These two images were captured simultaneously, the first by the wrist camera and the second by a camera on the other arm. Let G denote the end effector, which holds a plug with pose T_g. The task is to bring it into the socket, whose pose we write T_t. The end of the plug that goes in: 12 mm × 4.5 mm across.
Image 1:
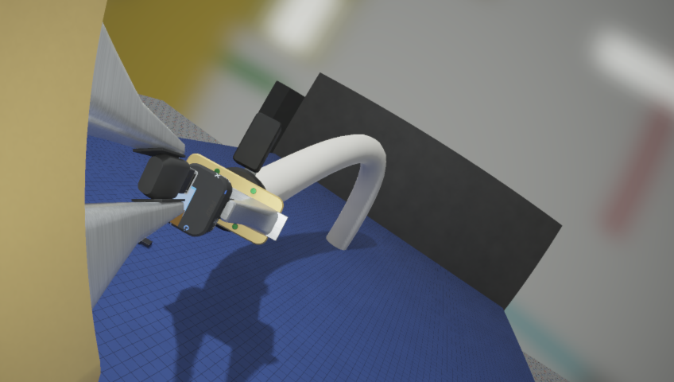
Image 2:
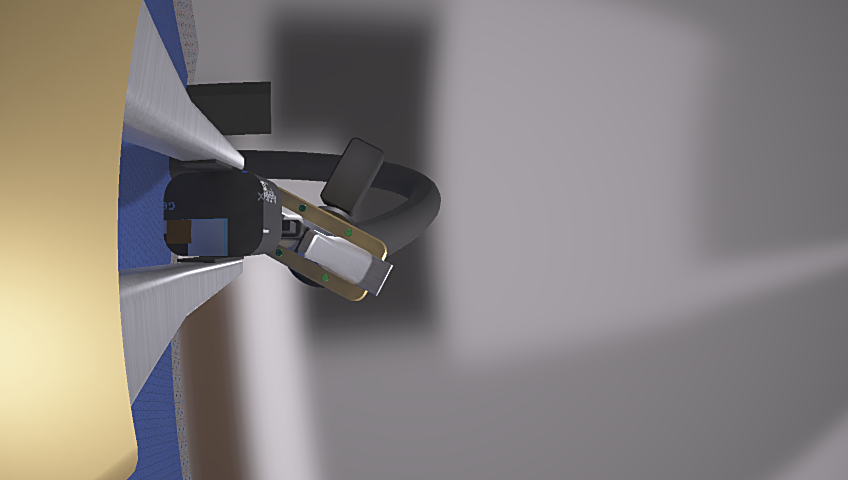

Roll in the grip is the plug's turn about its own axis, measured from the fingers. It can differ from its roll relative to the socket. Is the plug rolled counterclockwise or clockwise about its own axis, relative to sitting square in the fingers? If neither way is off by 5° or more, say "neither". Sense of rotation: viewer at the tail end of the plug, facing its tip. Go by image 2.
clockwise

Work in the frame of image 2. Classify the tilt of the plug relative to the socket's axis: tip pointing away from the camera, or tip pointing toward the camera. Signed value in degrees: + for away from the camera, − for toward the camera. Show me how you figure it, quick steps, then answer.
Tip at [276, 225]
30 mm back along its center line: [290, 231]
If it were straight, that would be at [294, 227]
The difference has a component of 3.3 px away from the camera
At about 2.02 px/mm, that's 3.3 / 2.02 = 1.6 mm
Its tail end leans asin(1.6 / 30) = 3° that way, so its tip points toward the camera
Answer: -3

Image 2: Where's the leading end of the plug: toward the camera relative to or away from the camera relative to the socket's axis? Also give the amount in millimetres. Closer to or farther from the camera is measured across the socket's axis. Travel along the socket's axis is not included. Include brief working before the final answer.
Image 2: tip at [276, 225], socket at [254, 238]
Image 1: tip at [185, 180], socket at [187, 181]
Let g be the gap along the axis, d the offset away from image 2's camera, and s the offset downward in image 2
s ≈ -5.2 mm
In image 2 it looks 9.2 mm out along the axis: 0.33 g - 0.94 d - 0.04 s = 9.2
In image 1 it looks -0.2 mm across the axis (down is positive): 0.98 d - 0.2 s = -0.2
Solving: g = 23.6 mm, d = -1.3 mm
Answer: toward, 1.3 mm

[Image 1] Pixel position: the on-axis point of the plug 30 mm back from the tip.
[159, 176]

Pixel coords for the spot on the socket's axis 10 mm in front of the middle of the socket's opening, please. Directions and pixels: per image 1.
[182, 179]

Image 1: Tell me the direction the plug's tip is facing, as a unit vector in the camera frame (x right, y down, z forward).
[-0.03, 0.02, 1.00]

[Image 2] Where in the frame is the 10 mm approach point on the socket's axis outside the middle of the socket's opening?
[262, 238]

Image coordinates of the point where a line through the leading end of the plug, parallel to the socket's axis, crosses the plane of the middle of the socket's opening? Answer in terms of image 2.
[258, 223]

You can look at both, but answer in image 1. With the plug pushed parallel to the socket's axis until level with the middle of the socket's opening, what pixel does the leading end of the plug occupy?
[197, 183]

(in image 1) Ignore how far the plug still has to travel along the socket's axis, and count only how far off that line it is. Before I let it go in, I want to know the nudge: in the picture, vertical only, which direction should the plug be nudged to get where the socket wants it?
Up
